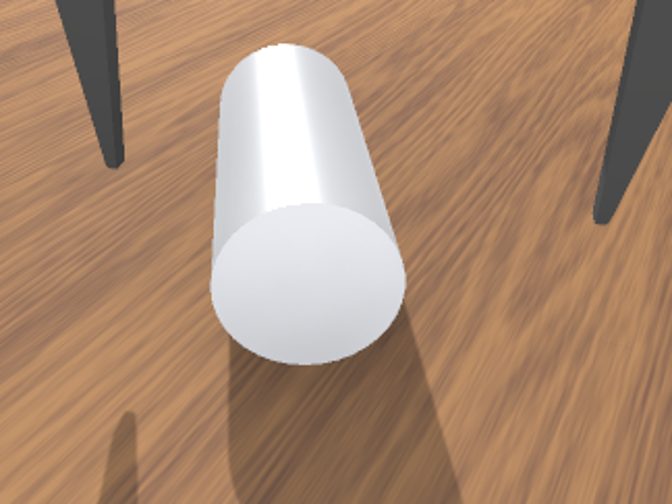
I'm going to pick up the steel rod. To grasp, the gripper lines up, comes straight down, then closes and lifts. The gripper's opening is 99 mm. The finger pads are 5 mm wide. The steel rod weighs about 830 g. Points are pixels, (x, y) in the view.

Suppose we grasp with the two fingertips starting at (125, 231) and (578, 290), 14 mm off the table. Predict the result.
It swings in the fingers, since they grip too far from its center of mass.
